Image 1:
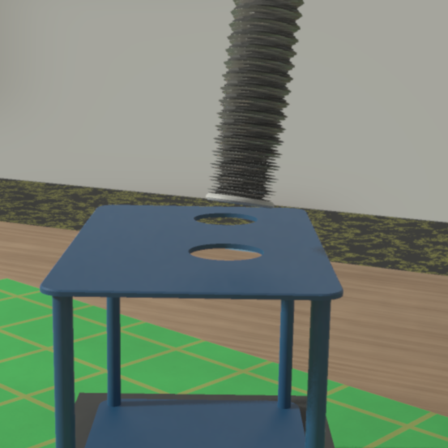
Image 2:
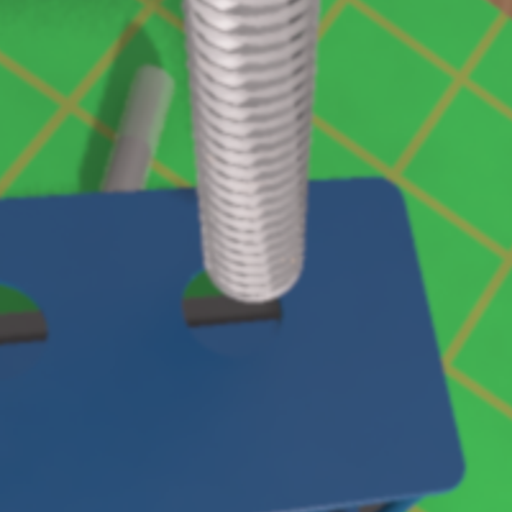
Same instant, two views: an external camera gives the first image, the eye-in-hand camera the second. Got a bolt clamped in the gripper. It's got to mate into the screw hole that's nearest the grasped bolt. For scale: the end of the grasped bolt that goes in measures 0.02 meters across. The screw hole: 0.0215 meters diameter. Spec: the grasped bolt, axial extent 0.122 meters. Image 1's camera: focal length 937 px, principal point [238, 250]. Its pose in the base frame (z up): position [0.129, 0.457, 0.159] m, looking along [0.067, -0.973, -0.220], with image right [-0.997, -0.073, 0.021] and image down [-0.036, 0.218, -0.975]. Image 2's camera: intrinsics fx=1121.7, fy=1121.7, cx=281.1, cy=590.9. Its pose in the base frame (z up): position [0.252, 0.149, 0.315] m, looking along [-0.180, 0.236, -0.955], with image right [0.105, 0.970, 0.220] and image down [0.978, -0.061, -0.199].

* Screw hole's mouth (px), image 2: [232, 308]
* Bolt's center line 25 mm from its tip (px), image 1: [252, 114]
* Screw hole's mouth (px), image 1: [226, 251]
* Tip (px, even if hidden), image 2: [253, 260]
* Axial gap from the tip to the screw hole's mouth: 14.1 mm
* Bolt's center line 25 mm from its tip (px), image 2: [252, 180]

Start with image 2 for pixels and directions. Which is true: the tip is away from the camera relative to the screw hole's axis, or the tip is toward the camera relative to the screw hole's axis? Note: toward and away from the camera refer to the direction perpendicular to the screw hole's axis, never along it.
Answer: Away

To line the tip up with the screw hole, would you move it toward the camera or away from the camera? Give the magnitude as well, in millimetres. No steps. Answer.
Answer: Toward, 4.2 mm

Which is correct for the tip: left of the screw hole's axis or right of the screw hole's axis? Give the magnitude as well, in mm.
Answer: Right, 0.2 mm
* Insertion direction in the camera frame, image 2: [-0.22, 0.20, 0.95]

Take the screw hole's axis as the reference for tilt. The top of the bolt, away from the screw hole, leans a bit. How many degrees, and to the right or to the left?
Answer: 13° to the left
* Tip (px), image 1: [239, 204]
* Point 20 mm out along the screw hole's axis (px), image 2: [251, 263]
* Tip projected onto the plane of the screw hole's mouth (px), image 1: [238, 253]
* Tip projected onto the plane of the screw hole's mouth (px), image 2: [240, 292]
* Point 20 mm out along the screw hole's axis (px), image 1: [227, 181]
